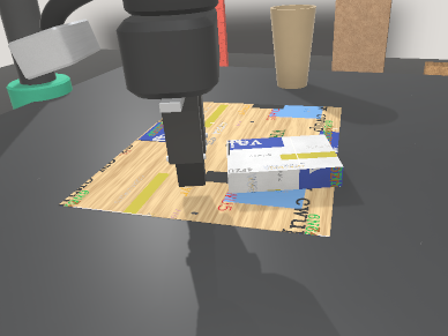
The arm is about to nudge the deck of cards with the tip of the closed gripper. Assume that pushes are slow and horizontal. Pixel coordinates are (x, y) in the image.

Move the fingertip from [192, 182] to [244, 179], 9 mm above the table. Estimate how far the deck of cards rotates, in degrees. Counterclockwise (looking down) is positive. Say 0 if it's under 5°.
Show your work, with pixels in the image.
In the image, it goes mostly right.
The center of mass is at [280, 161].
The push's line passes below the center of mass.
Pushing right, below the center of mass, turns it counterclockwise.
Answer: 10
